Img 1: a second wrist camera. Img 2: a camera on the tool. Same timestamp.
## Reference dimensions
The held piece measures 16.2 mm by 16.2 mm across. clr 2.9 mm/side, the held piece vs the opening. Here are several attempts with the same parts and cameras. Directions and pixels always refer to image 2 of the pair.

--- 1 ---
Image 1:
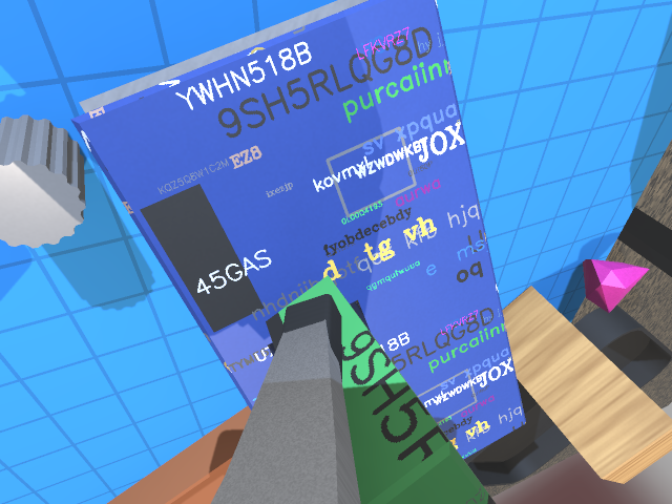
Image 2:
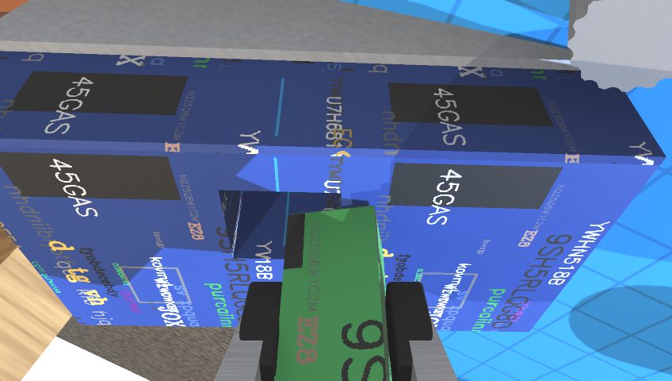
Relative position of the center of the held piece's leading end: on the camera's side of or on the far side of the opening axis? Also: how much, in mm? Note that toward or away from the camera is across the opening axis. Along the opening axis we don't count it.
0.4 mm to the far side
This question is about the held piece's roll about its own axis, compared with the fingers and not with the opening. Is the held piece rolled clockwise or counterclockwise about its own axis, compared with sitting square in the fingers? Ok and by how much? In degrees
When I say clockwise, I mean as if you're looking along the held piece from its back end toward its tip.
10 deg counterclockwise
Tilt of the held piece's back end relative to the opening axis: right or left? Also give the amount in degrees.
0 deg
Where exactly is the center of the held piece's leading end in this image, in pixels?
[338, 232]

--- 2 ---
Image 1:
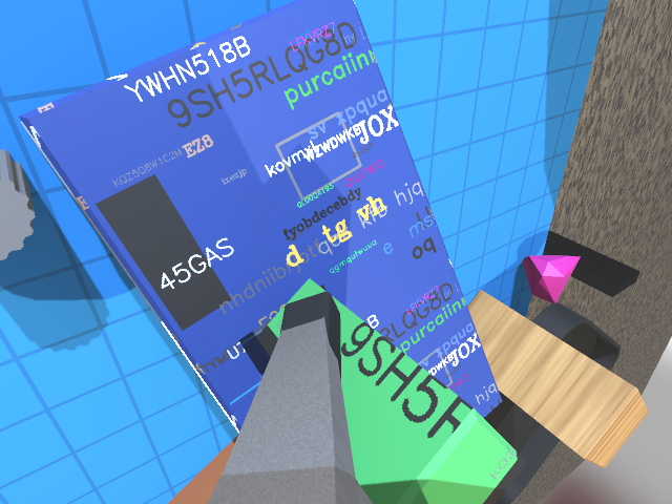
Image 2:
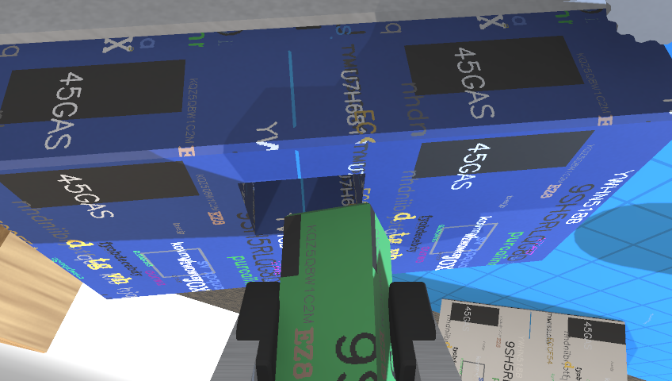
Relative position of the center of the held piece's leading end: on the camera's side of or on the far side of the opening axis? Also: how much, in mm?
2.5 mm to the far side
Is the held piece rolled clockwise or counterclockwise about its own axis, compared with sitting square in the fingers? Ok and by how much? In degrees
18 deg counterclockwise
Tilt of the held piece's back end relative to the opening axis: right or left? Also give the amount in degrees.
6 deg left
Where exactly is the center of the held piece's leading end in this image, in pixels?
[339, 225]
